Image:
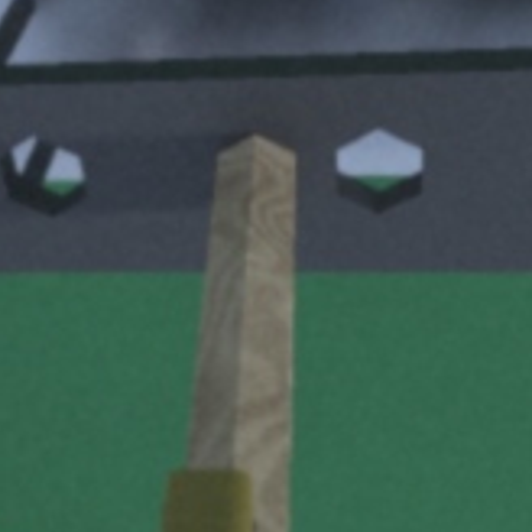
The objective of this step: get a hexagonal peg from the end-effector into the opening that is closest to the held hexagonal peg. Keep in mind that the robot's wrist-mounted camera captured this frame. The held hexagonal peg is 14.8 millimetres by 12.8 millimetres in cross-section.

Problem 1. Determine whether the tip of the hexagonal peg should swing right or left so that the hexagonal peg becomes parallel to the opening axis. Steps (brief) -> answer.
Tip at [257, 172]
50 mm back along its center line: [244, 382]
If it were straight, that would be at [220, 371]
The difference has a component of 23.8 px right
At about 7.18 px/mm, that's 23.8 / 7.18 = 3.3 mm
Its tail end leans asin(3.3 / 50) = 4° that way, so its tip points left
=> right

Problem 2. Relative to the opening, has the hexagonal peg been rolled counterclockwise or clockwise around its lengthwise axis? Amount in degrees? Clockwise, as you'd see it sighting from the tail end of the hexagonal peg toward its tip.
2 deg clockwise

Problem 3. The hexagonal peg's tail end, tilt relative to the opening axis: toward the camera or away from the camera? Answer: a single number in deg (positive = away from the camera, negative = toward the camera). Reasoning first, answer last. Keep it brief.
If it were straight, the hexagonal peg would be seen about 34° from end-on
It's seen about 35° from end-on
Its tail end leans 35 - 34 = 1° away from the camera, so its tip points toward the camera
=> +1

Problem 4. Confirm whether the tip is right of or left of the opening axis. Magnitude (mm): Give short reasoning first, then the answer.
Tip at [257, 172], opening at [378, 173]
Gap along the axis ≈ 0.7 mm
Pushed straight in, it lands at [257, 169]
Its miss has a component of 120.5 px left
Scale that way ≈ 5.9 px/mm
Offset = 120.5 / 5.9 = 20.4 mm
=> 20.4 mm left

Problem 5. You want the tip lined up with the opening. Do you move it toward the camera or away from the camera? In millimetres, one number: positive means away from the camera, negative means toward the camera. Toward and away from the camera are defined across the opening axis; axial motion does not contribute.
-1.8

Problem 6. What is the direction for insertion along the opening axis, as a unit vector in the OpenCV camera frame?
[0.12, -0.69, 0.72]

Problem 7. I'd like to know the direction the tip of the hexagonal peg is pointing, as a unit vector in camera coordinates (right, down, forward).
[0.06, -0.72, 0.70]

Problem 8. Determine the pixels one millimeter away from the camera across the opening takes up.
5.1
